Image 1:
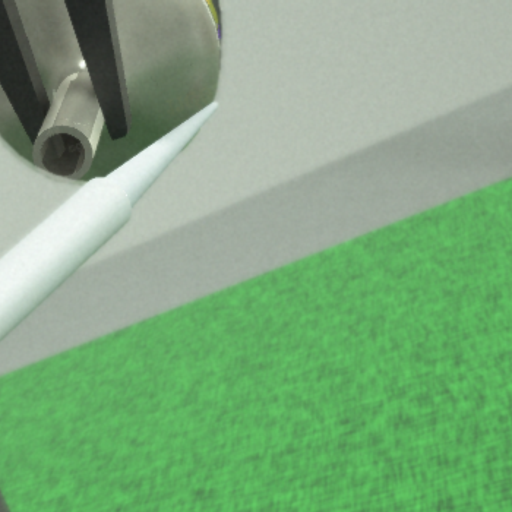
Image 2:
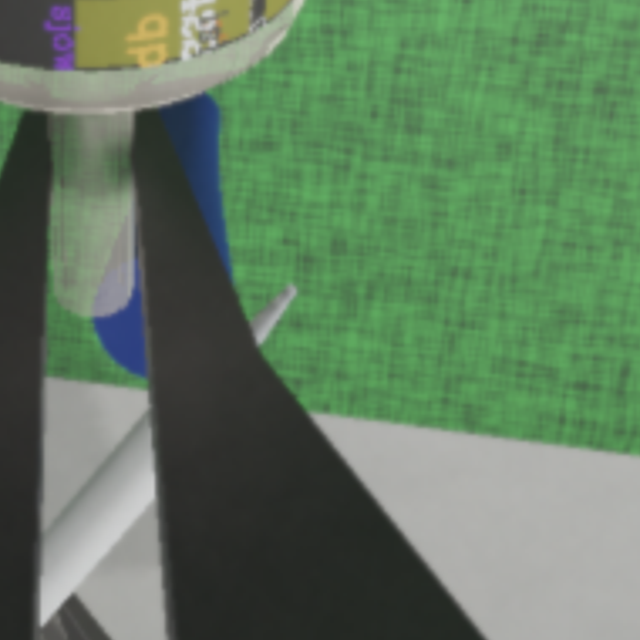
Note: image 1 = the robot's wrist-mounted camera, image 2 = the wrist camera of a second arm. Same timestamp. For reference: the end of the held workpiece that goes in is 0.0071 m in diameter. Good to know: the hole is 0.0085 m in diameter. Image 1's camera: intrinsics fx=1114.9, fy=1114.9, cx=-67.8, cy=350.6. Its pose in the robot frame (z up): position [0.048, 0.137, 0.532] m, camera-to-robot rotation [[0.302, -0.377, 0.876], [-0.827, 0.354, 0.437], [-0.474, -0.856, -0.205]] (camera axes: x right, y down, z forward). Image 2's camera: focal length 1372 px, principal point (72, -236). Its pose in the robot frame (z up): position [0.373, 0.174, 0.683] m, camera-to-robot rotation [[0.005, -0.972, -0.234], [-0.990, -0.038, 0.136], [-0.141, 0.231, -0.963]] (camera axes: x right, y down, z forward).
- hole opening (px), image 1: (62, 154)
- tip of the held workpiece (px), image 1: (215, 105)
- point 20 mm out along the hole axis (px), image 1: (47, 195)
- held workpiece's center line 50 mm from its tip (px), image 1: (48, 256)
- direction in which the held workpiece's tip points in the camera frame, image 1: [0.64, -0.58, 0.50]
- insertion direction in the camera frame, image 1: [0.23, -0.50, 0.83]
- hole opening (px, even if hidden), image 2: (92, 287)
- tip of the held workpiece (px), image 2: (292, 288)
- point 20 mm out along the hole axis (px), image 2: (94, 391)
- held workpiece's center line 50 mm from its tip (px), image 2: (115, 495)
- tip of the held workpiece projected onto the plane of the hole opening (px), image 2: (292, 285)
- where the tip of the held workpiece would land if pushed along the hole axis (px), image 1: (215, 104)

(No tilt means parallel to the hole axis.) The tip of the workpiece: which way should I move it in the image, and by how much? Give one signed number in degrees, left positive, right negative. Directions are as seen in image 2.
31°

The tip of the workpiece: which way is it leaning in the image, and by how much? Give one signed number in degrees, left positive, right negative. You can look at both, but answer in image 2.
-31°

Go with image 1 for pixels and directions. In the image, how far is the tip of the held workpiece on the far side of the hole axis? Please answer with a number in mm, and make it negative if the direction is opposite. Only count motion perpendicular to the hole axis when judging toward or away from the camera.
-15

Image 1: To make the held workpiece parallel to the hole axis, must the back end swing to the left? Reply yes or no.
no
